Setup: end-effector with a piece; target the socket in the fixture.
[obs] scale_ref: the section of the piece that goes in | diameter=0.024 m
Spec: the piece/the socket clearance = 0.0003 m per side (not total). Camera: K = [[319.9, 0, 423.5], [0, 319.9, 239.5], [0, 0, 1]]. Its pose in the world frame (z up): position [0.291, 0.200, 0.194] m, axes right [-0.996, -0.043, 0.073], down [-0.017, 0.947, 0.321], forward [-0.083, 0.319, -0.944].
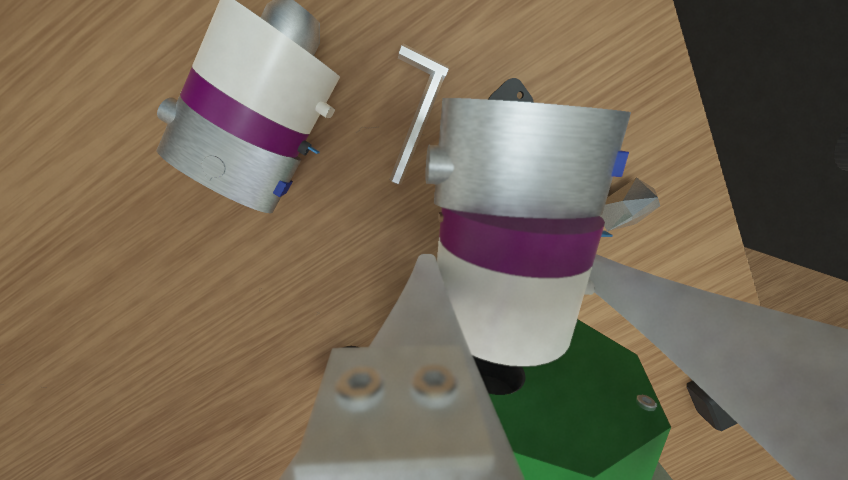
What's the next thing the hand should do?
Swing the piece's back end 2° left and 2° away from the camera, pivoting on its tip. Shift the piece 2.5 mm towards the camera. Then slide it straight in.
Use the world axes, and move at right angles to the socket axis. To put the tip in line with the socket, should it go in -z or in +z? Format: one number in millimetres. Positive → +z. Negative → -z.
2.5
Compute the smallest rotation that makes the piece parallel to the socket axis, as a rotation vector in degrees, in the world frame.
[3, 0, 1]
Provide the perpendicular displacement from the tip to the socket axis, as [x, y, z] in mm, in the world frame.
[0.5, 0.0, 2.5]
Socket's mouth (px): (491, 369)
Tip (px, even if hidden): (493, 346)
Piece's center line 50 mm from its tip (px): (515, 229)
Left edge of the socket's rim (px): (461, 362)
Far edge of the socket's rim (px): (494, 351)
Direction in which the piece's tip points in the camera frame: [-0.07, 0.93, 0.36]
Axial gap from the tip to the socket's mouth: 9.4 mm
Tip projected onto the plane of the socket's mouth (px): (491, 365)
